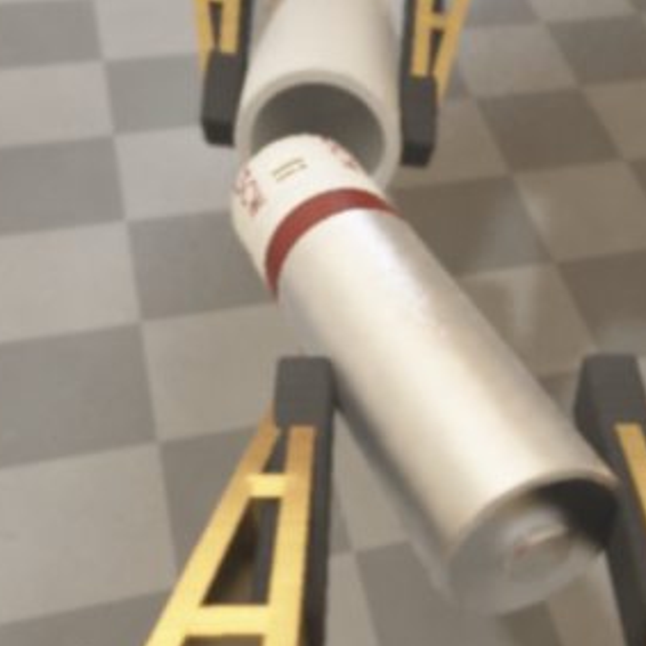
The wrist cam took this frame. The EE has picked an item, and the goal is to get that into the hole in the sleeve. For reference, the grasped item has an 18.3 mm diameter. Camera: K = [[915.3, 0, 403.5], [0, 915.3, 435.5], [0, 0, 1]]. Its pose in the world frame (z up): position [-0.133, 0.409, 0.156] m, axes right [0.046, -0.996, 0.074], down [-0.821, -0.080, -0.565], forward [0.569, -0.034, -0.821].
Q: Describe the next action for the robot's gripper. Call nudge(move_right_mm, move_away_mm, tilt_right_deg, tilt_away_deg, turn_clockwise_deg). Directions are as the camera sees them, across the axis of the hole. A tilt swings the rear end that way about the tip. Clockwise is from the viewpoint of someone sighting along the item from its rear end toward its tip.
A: nudge(2.1, -1.7, -21, 5, 0)
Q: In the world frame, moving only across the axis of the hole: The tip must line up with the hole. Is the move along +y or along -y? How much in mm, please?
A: 2.2 mm -y
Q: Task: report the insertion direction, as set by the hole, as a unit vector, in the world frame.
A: [0.98, 0.06, -0.18]
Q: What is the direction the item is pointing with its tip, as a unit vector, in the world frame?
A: [0.88, 0.42, -0.22]
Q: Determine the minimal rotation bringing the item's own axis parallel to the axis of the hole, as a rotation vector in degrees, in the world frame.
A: [-4, -3, -21]
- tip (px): [298, 200]
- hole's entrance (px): [318, 148]
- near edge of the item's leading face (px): [301, 135]
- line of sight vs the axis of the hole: 28°
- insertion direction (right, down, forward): [-0.03, -0.71, 0.71]
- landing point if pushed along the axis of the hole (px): [302, 157]
